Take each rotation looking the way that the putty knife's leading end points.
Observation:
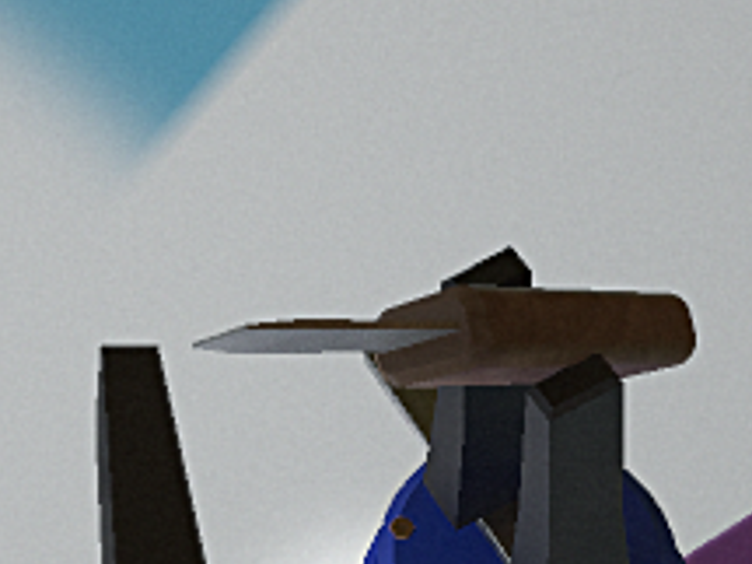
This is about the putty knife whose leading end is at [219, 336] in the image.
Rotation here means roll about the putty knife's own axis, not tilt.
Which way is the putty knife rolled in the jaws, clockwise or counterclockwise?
Counterclockwise
